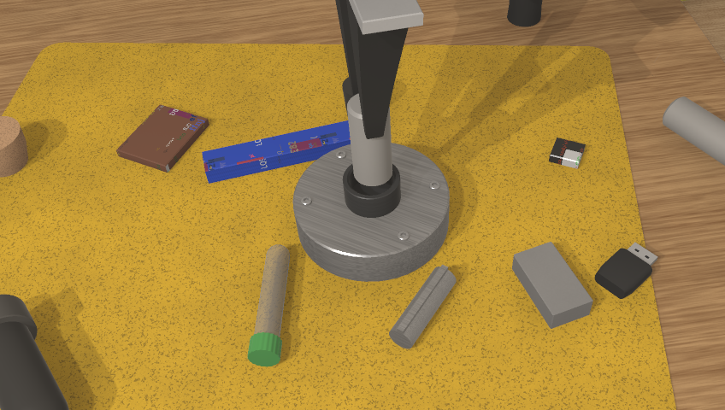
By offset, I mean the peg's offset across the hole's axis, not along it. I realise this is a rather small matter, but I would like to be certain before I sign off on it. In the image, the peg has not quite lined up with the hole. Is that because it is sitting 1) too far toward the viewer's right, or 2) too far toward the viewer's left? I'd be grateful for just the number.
1
